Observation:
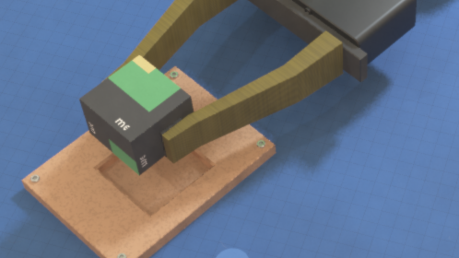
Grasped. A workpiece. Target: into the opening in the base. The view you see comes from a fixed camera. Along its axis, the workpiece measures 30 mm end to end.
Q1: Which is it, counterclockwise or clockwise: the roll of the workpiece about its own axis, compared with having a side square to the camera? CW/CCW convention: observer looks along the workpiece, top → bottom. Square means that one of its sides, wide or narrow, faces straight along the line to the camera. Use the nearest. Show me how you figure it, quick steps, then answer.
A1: Across its bottom, its midline runs from x=114, y=154 to x=172, y=110
Square to the camera, that would run from x=105, y=140 to x=180, y=123
So it's rolled about 30° counterclockwise
Final answer: Counterclockwise
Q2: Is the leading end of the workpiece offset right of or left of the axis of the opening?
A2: Left
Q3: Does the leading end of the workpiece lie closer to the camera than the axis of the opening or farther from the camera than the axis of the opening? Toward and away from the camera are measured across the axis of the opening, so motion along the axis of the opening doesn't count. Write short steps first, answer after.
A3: Bottom at x=143, y=131, opening at x=154, y=166
Gap along the axis ≈ 21.1 mm
Pushed straight in, it lands at x=149, y=154
Its miss has a component of 12.6 px farther from the camera
Scale that way ≈ 1.44 px/mm
Offset = 12.6 / 1.44 = 8.8 mm
Final answer: Farther
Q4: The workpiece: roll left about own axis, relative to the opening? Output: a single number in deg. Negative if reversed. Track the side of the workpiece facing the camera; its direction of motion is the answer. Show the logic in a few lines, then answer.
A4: Across its bottom, its midline runs from x=114, y=154 to x=172, y=110
Matched to the opening, that would run from x=114, y=154 to x=172, y=110
So it's rolled about 0°
Final answer: 0
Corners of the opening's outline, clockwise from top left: x=96, y=167, x=158, y=120, x=212, y=164, x=150, y=214
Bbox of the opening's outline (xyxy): [96, 120, 212, 214]
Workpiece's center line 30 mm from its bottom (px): x=135, y=97
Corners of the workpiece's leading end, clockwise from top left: x=89, y=133, x=147, y=90, x=197, y=130, x=139, y=175
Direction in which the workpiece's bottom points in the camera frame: [-0.01, 0.58, 0.81]
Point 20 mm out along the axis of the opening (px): x=149, y=144
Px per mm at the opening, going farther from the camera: 1.5
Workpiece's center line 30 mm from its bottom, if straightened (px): x=135, y=97
